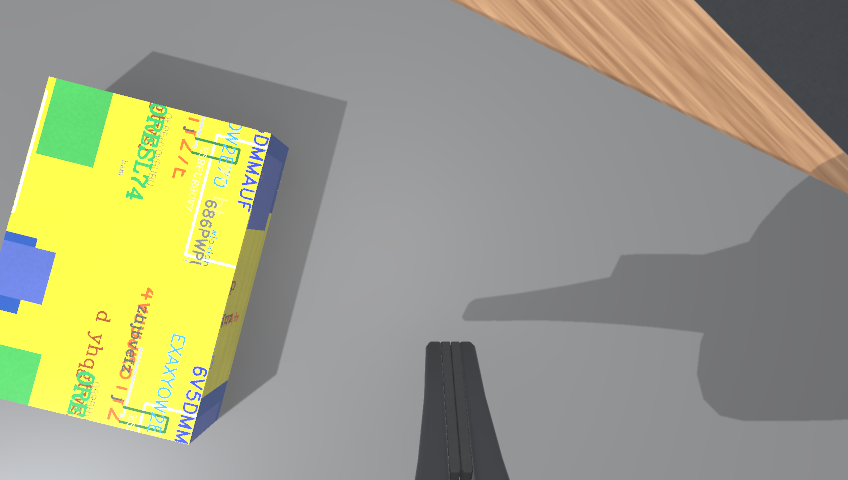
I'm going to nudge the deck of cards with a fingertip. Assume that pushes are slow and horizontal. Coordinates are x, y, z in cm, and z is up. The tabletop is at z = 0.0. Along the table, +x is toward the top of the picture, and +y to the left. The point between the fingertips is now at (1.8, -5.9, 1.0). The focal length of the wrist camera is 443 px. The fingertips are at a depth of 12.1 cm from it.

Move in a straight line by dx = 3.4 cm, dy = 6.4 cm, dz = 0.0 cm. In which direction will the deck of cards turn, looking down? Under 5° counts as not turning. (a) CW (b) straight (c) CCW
c

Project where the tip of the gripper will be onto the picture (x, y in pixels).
(214, 221)

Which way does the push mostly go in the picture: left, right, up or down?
left

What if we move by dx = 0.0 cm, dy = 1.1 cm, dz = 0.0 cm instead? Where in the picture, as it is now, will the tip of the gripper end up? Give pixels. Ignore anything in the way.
(409, 348)

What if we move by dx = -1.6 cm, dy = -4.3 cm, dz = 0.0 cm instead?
(606, 405)

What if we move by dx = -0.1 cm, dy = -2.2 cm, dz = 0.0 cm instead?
(531, 350)
